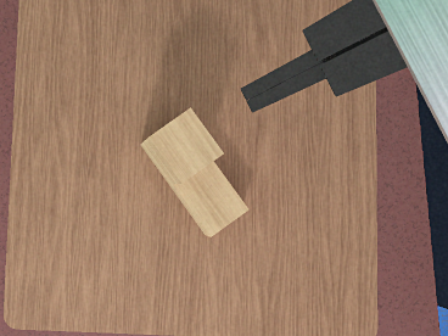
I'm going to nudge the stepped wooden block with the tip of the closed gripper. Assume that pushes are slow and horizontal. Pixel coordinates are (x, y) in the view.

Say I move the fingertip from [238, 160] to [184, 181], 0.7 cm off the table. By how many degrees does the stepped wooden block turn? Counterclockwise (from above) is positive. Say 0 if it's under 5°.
-36
